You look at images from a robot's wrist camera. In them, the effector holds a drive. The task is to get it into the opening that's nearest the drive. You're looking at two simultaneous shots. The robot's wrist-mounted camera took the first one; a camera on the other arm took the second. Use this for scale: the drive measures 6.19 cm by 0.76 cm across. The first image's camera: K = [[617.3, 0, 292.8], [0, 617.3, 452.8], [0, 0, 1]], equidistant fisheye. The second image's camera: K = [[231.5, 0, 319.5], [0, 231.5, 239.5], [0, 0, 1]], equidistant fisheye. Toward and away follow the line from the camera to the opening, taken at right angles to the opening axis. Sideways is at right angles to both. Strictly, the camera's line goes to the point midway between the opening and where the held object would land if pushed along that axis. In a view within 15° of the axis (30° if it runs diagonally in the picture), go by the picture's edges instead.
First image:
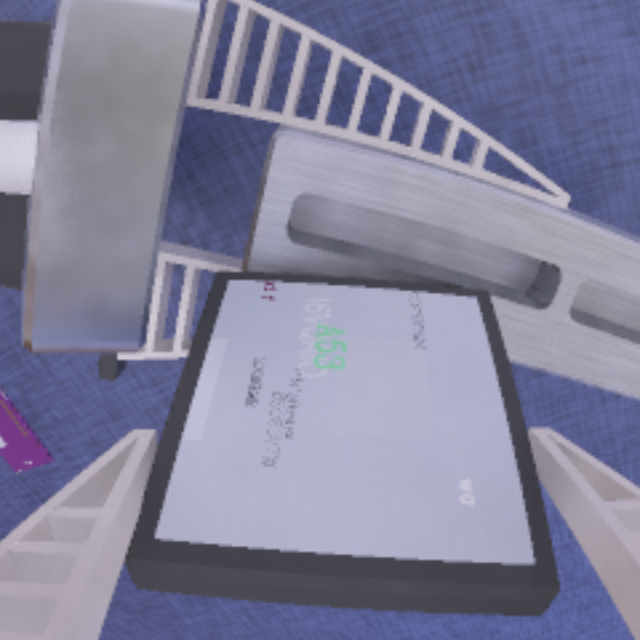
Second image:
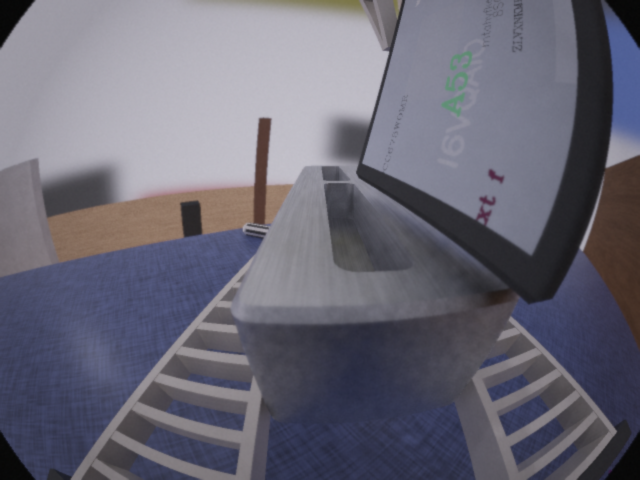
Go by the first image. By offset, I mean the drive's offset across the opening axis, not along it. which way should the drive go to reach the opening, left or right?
right

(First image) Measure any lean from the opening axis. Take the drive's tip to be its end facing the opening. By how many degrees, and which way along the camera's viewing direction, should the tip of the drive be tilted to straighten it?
11° away from the camera

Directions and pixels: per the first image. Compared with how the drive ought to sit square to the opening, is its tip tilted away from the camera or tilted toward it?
Toward it

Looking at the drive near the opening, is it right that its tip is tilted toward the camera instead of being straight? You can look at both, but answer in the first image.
Yes

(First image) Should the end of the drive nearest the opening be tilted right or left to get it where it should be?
left

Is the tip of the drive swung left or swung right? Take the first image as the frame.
It's swung right.

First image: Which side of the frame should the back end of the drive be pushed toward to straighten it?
Right

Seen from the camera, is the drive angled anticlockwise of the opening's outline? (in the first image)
Yes

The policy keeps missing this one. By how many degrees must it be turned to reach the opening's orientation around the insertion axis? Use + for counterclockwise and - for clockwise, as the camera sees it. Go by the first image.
-12°

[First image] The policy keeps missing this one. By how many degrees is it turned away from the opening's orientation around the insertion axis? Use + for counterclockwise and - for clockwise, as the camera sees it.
12°
